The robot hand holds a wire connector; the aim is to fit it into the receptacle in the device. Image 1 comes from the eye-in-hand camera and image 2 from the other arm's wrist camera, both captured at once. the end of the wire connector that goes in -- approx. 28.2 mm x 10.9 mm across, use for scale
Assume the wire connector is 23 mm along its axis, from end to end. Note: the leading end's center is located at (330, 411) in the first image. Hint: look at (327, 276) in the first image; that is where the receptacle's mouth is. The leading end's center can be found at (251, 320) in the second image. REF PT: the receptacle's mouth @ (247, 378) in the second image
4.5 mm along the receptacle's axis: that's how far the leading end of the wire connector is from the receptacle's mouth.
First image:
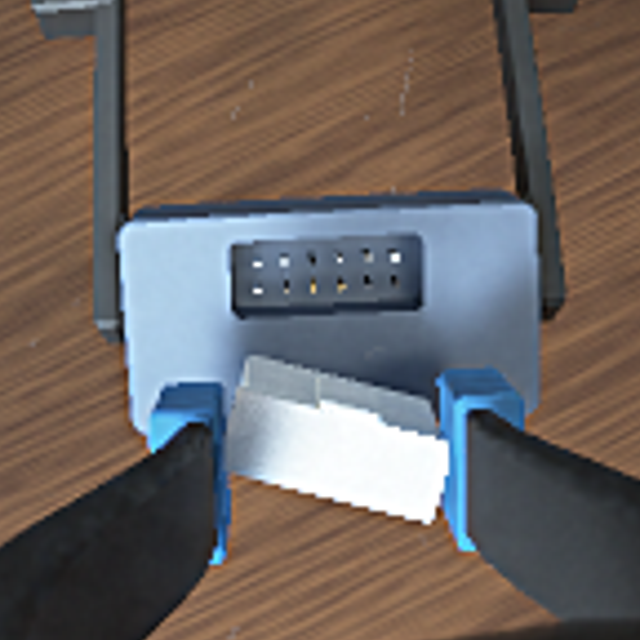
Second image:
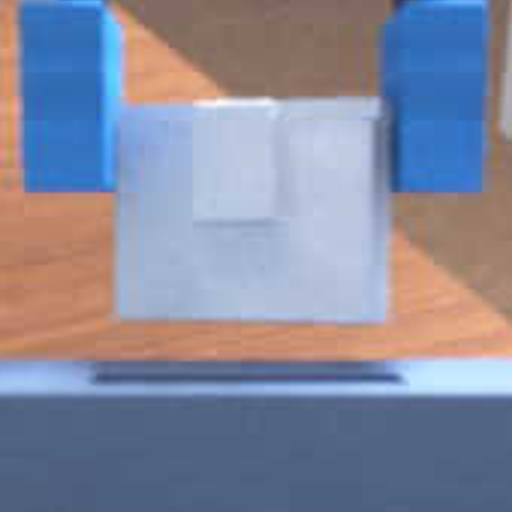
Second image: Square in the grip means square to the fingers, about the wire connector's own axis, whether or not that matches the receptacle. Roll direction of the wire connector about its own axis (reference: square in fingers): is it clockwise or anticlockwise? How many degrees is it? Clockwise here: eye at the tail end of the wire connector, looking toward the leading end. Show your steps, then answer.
Across its leading end, its midline runs from (130, 318) to (380, 323)
Square in the fingers, that would run from (121, 319) to (381, 321)
So it's rolled about 18° clockwise
=> Clockwise, 18°

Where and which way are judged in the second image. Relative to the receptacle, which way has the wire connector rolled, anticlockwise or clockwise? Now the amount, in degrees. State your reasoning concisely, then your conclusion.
Across its leading end, its midline runs from (130, 318) to (380, 323)
Matched to the receptacle, that would run from (121, 319) to (381, 321)
So it's rolled about 18° clockwise
=> Clockwise, 18°

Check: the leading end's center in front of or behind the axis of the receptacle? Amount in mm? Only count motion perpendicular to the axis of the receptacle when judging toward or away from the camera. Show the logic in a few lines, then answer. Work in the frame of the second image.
Leading end at (251, 320), receptacle at (247, 378)
Gap along the axis ≈ 4.5 mm
Pushed straight in, it lands at (251, 362)
Its miss has a component of 16.4 px away from the viewer
Scale that way ≈ 0.84 px/mm
Offset = 16.4 / 0.84 = 19.5 mm
=> Behind, 19.5 mm

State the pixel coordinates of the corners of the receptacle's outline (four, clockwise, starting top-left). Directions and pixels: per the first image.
(228, 242), (423, 232), (425, 309), (232, 319)

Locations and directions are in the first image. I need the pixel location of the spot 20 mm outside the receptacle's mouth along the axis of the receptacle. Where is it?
(333, 300)

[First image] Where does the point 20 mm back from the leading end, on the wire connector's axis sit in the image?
(335, 450)

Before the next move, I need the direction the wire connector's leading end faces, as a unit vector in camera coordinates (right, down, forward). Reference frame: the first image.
[0.04, -0.21, 0.98]

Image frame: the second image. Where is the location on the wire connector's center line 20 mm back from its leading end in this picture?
(252, 133)

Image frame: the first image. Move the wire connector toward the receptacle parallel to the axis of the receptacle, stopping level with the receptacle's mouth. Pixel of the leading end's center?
(329, 403)
